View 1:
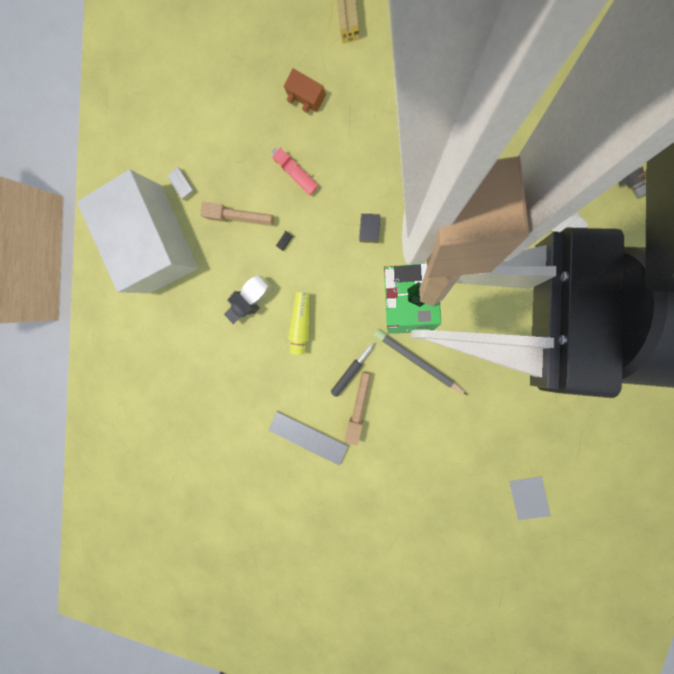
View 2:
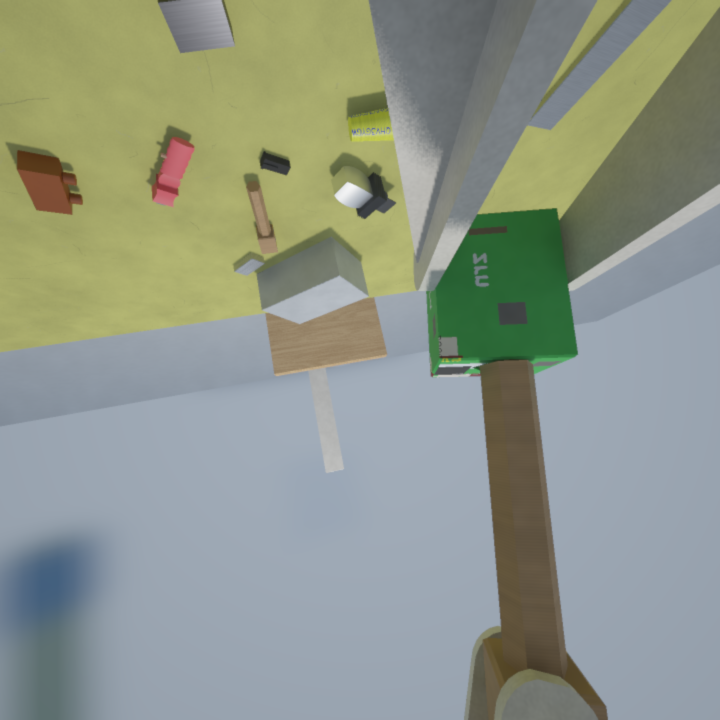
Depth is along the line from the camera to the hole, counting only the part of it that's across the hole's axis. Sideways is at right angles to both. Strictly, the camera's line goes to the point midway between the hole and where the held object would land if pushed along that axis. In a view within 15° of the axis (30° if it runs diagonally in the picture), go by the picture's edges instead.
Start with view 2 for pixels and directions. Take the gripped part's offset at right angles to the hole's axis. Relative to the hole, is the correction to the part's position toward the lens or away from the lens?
Away from the lens
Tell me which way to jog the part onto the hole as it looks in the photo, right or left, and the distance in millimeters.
Left, 2.1 millimeters
